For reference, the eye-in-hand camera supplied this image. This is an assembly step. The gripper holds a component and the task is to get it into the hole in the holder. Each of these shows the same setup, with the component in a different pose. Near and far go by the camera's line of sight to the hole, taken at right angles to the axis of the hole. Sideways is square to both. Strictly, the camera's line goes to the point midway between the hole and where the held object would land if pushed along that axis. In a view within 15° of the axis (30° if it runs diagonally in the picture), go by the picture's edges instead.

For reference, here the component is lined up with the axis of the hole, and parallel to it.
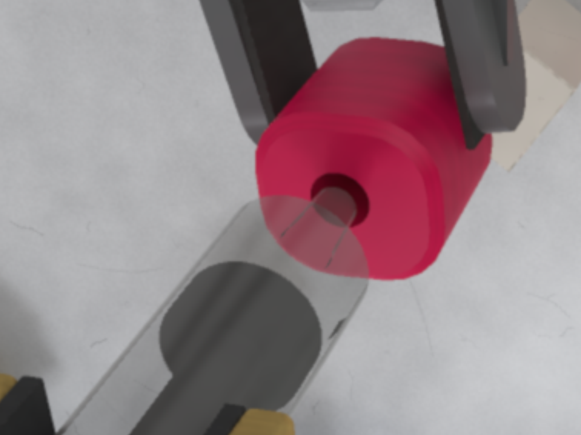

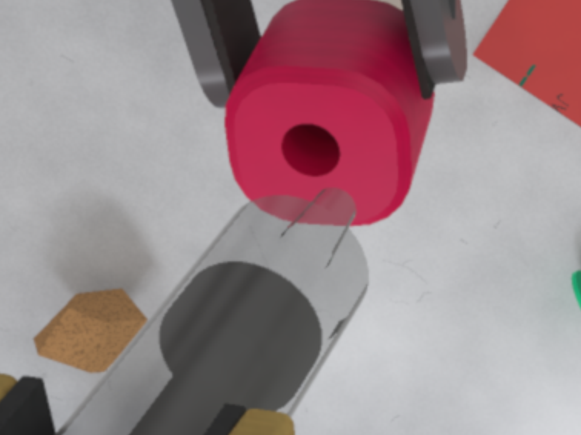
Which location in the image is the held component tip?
(336, 206)

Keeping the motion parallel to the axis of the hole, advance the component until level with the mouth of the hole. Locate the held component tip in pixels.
(355, 153)

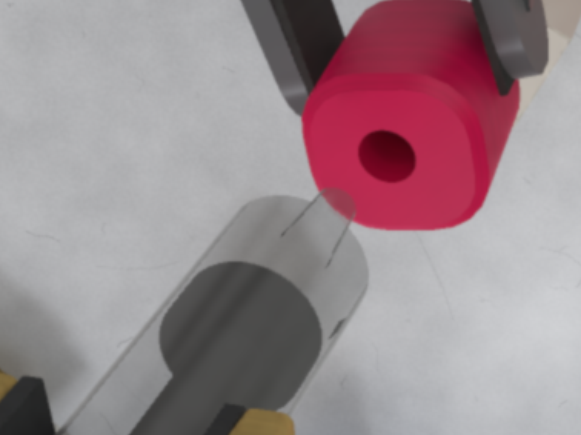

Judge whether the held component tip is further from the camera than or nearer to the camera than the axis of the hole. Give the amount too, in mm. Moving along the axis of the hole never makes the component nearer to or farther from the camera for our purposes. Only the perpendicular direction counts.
1.8 mm further

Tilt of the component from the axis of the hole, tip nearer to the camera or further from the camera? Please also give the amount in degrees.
0.2° further

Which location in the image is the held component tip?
(336, 206)

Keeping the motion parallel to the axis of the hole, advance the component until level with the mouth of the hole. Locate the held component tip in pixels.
(361, 157)

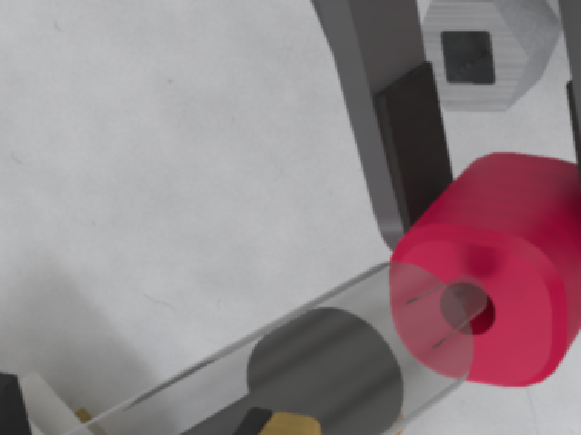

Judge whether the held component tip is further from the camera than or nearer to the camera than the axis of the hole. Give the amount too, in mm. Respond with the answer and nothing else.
3.9 mm nearer

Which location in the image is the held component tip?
(469, 294)

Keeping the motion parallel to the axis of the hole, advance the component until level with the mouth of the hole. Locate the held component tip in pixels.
(478, 282)

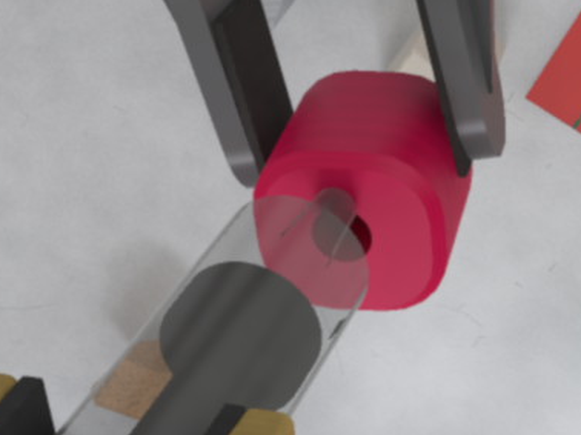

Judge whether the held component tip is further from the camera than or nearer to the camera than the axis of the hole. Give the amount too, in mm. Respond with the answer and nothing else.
3.7 mm nearer

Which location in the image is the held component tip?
(336, 206)

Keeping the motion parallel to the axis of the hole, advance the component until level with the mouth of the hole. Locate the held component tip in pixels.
(336, 204)

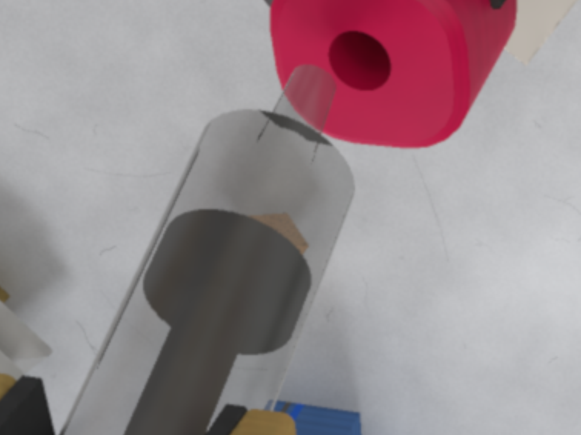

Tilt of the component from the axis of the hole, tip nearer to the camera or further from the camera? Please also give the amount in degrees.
12.6° nearer

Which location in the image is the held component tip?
(314, 81)

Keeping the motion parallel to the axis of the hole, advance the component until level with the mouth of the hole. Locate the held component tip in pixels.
(331, 59)

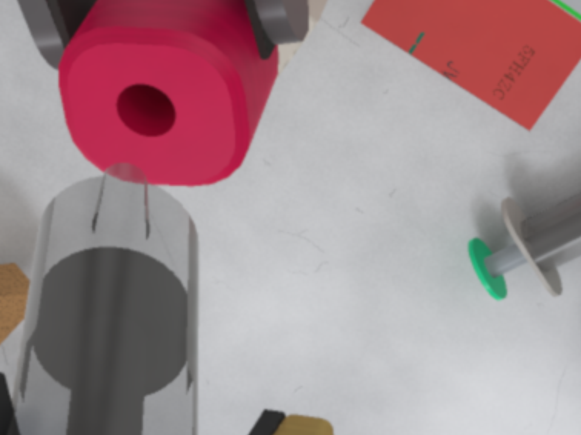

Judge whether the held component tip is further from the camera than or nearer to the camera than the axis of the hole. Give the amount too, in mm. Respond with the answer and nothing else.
1.3 mm nearer

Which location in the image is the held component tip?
(124, 181)

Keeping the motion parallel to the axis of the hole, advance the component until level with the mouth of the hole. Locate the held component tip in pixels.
(161, 108)

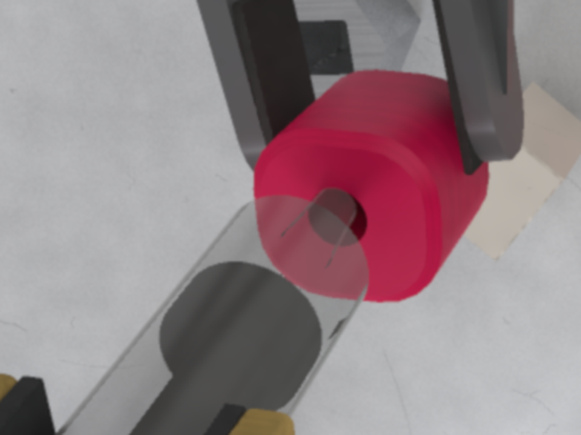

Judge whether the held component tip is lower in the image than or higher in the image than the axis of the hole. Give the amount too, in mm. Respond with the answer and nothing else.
1.7 mm higher

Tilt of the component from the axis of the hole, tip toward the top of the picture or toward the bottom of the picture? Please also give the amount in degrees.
5.8° up

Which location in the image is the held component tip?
(336, 206)

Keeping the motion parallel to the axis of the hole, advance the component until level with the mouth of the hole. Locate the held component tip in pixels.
(337, 204)
